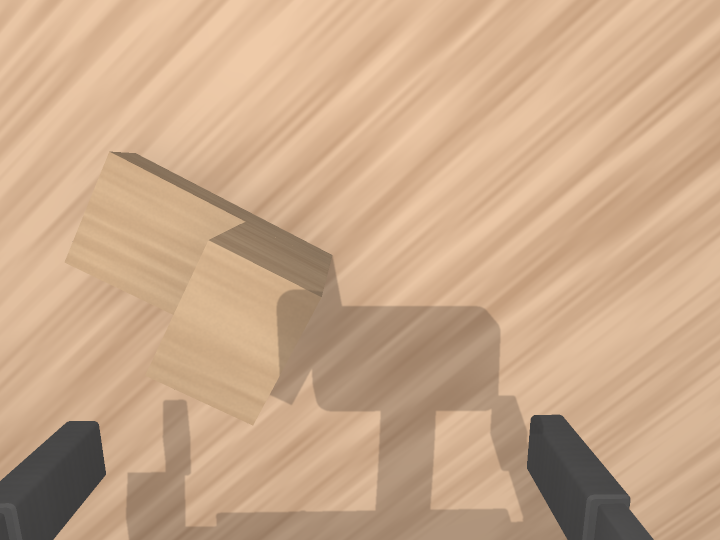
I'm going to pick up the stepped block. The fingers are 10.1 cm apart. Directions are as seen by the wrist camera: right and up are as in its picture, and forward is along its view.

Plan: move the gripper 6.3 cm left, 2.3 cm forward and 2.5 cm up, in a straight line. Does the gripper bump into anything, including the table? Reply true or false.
true

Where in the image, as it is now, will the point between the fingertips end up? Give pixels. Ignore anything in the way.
(106, 328)

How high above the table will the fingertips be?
2.8 cm
